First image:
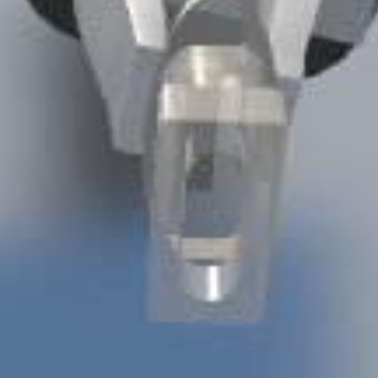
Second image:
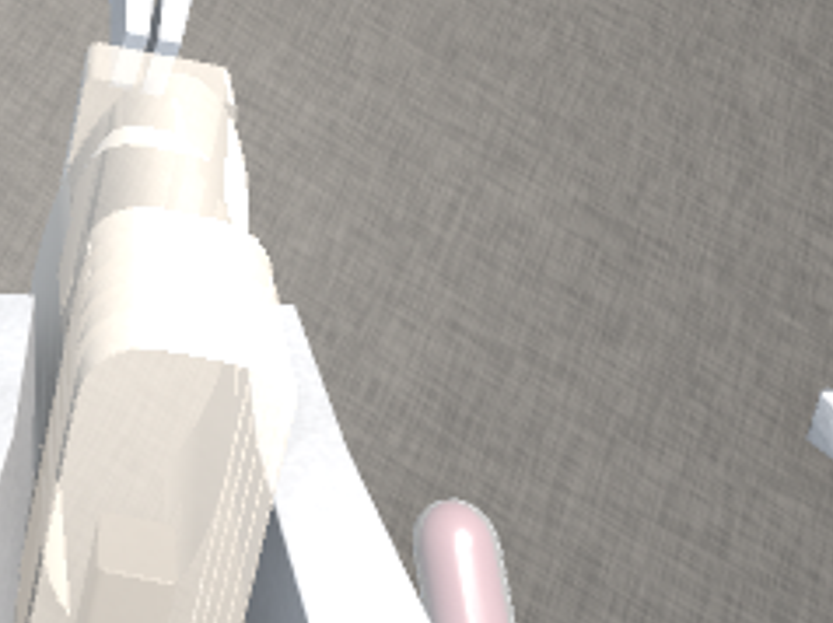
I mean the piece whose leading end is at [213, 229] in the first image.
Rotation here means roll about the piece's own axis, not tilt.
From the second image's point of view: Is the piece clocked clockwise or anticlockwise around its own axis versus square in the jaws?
clockwise
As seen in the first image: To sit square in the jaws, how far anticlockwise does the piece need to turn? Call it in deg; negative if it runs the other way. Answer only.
-10
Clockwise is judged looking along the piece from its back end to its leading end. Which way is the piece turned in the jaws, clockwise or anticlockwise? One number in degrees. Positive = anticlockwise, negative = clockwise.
-10
